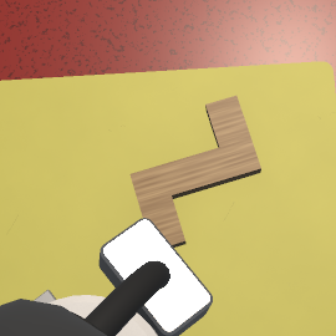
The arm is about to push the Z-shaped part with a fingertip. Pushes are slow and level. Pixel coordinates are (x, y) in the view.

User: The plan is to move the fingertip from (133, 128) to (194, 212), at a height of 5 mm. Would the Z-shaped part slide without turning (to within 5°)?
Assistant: No.
